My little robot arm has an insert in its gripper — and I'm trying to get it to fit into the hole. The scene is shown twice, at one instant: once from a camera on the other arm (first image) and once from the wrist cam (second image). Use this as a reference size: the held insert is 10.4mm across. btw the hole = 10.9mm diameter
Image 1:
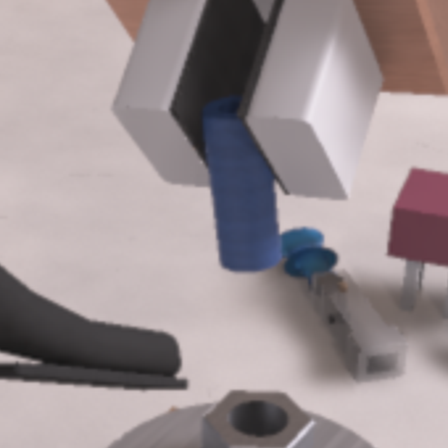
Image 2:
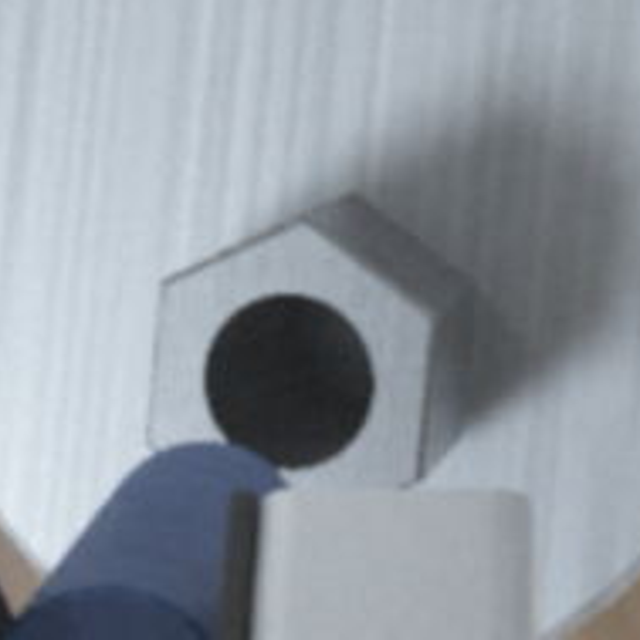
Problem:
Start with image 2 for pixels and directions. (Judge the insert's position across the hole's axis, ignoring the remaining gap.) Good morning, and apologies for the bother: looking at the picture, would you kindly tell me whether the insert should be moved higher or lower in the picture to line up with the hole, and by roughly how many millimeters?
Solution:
Higher, by 2.1 mm
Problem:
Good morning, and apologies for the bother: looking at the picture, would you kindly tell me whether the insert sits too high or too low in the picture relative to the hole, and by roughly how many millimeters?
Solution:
Too low, by 2.1 mm
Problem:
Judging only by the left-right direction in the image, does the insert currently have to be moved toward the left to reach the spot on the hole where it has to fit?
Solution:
Yes
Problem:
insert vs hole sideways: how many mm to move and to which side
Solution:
4.0 mm, left
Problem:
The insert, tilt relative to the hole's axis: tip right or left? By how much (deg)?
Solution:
9 degrees left
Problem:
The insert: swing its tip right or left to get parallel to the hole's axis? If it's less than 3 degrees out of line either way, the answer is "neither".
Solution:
right
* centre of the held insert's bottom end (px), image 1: (250, 258)
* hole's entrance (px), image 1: (258, 418)
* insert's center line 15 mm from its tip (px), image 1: (241, 173)
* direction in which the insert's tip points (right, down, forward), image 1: [0.10, 0.81, 0.58]
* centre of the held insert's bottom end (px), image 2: (203, 546)
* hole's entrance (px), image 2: (288, 381)
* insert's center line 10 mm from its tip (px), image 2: (170, 604)
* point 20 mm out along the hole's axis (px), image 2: (189, 454)
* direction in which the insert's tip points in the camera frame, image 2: [0.00, 0.04, 1.00]
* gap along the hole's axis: 30.4 mm
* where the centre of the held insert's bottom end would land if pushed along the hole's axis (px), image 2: (351, 418)
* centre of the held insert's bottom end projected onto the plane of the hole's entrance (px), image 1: (243, 406)
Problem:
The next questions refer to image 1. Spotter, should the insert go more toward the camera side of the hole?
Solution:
Yes
